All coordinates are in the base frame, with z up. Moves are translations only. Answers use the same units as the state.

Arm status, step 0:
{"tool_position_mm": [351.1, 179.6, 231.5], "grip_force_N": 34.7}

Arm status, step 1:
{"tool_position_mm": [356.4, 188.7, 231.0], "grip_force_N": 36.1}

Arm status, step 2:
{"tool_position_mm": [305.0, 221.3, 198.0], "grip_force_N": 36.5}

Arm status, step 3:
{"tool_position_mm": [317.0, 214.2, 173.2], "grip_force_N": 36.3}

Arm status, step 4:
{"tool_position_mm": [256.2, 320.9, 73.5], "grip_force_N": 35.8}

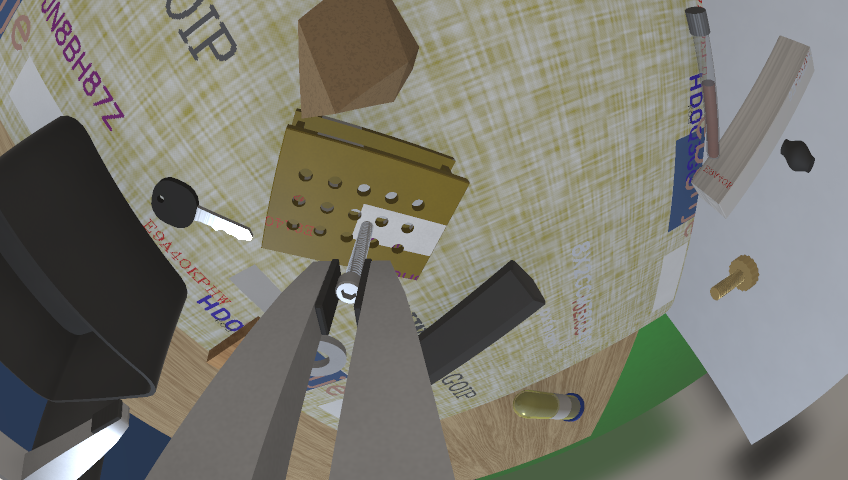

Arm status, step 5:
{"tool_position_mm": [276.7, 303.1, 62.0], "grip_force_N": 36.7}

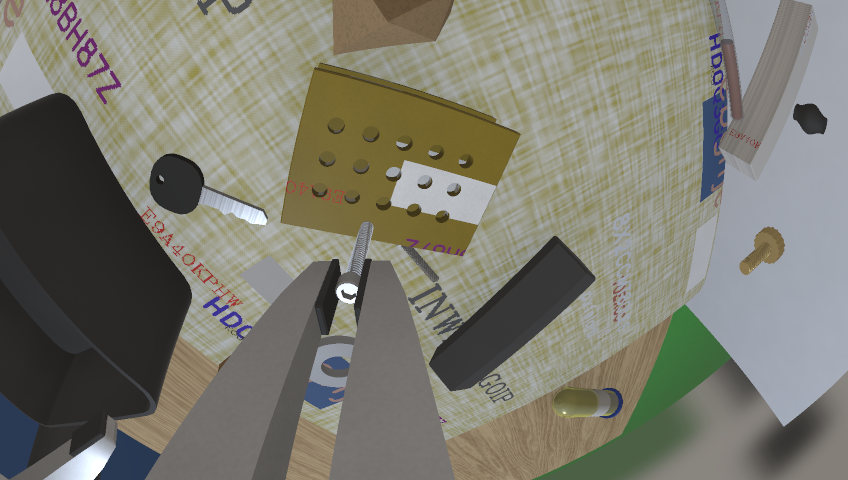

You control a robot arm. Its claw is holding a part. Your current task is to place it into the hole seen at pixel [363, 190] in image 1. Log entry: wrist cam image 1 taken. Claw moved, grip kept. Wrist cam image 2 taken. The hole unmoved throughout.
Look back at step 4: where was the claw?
[256.2, 320.9, 73.5]
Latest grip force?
36.7 N
